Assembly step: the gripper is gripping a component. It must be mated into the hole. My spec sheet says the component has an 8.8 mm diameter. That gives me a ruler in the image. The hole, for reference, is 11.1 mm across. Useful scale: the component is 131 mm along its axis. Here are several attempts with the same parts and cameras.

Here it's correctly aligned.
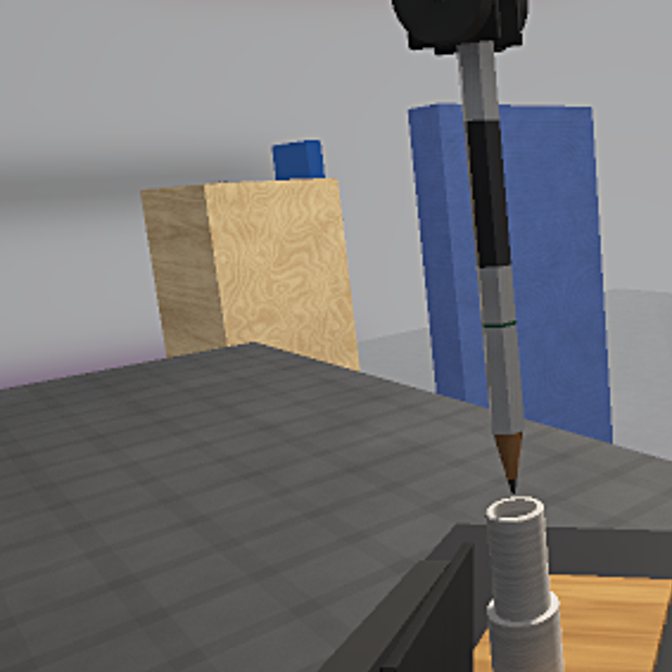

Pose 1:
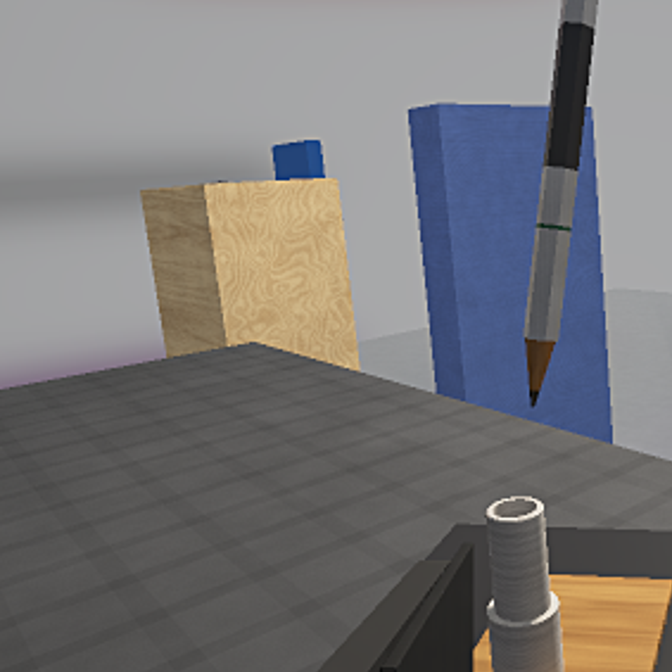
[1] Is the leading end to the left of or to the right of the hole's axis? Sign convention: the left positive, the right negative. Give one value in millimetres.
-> -6

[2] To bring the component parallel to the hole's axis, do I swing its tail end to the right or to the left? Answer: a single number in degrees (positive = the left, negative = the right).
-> 11

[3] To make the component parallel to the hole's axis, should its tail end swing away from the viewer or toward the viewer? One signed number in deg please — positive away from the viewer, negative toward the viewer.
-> -5

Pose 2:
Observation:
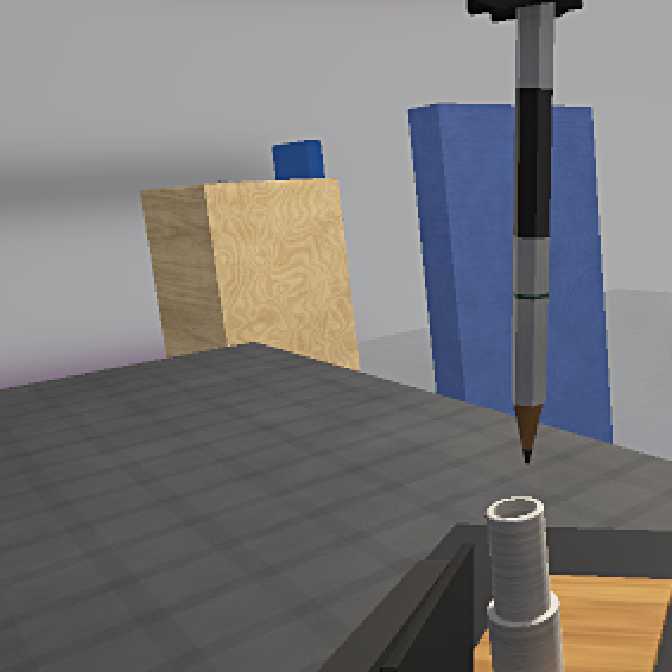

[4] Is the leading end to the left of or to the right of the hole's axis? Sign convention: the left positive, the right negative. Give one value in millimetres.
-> -4

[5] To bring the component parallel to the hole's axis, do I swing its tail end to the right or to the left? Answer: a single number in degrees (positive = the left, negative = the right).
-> 5

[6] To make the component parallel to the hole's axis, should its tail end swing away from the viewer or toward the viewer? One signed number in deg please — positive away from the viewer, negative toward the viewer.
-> 4

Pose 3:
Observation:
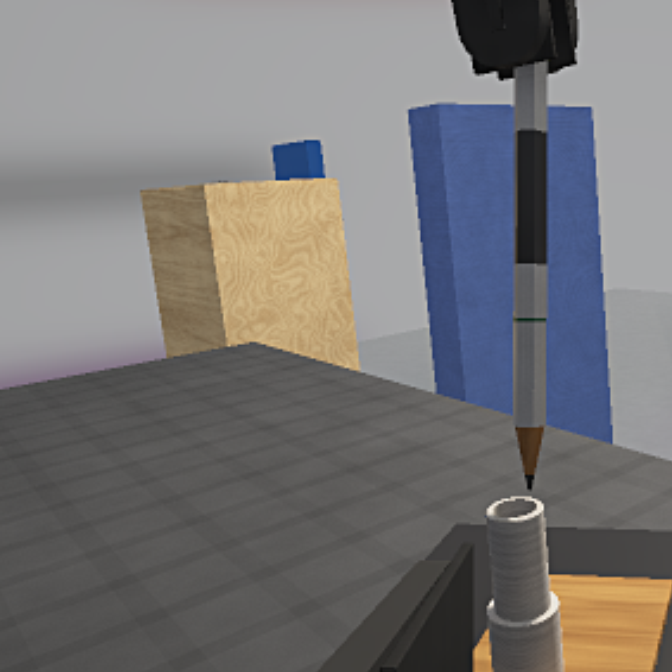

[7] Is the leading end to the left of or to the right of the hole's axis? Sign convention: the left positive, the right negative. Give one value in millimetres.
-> -4

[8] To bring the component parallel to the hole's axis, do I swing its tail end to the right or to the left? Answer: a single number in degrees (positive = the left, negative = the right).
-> 5

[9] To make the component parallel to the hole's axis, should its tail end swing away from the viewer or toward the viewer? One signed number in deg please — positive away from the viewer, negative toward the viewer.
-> -9
